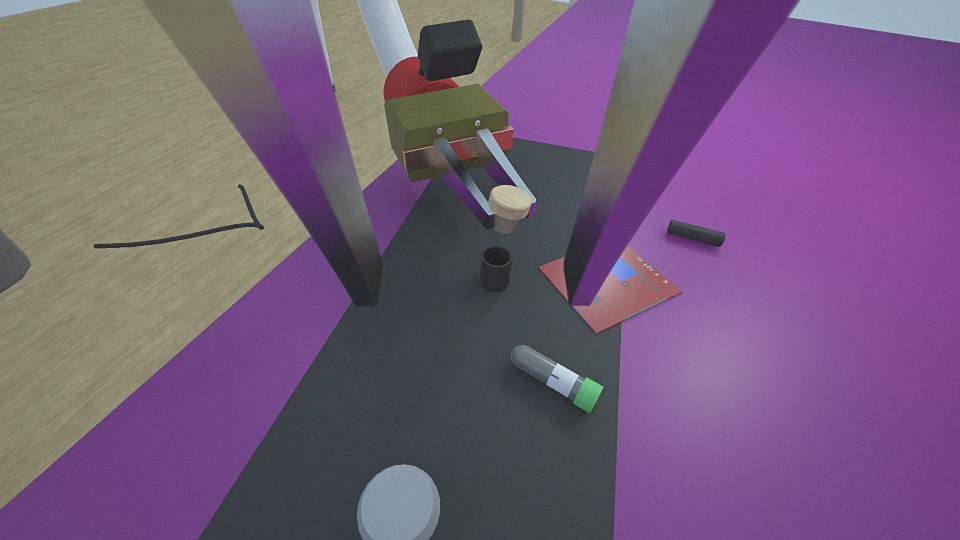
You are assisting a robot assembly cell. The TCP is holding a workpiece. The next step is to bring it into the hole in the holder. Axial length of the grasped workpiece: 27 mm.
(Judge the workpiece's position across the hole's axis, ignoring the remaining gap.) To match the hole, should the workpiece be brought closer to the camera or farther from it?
Farther
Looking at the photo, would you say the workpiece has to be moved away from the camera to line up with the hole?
Yes
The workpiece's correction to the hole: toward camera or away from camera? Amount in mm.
Away from camera, 3.0 mm.
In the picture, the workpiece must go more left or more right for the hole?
More left
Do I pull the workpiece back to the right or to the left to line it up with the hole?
left
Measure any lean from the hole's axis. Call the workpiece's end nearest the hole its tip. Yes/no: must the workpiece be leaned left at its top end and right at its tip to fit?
yes
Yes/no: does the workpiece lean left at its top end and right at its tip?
no
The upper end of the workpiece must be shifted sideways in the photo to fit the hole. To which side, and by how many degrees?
Left, 8°
